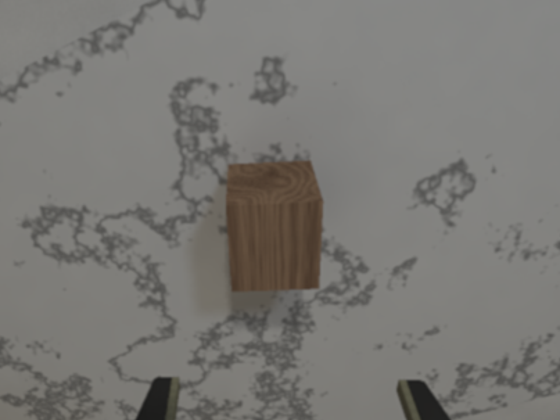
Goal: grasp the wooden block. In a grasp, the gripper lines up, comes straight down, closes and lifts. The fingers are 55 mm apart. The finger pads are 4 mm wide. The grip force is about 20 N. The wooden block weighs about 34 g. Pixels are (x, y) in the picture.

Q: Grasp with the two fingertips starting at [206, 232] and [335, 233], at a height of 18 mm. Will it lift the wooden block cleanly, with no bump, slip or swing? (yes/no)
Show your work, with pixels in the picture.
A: Way in: clear.
The fingers overlap it by 21 mm from their tips.
Width at the pads: 35 mm
Once gripped, the pads press on it head-on.
Weight: about 34 g
Center of mass: [272, 224], 5 mm horizontally from the middle of where it's gripped
The pads can hold that.
Answer: yes
